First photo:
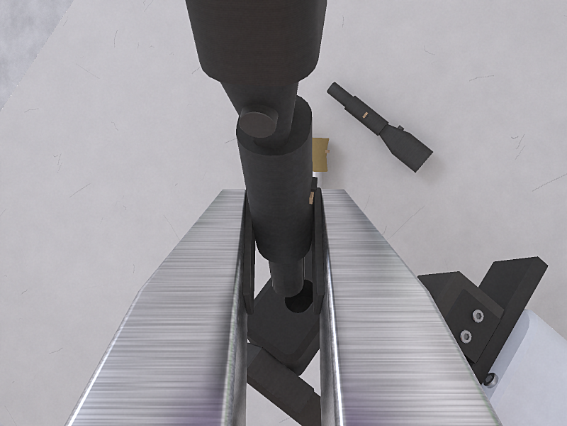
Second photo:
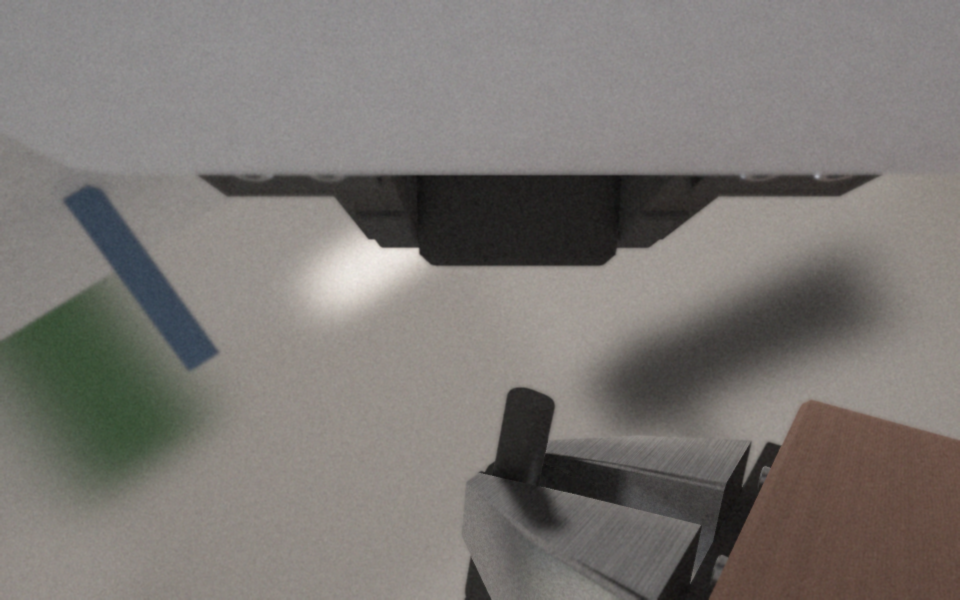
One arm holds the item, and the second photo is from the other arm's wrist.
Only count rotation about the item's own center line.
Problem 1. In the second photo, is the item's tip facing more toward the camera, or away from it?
Toward

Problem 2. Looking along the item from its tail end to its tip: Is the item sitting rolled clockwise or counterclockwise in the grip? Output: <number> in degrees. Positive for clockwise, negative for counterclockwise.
8

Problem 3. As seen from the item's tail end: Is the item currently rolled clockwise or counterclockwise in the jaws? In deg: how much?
8° clockwise

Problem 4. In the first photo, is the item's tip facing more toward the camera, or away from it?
Away
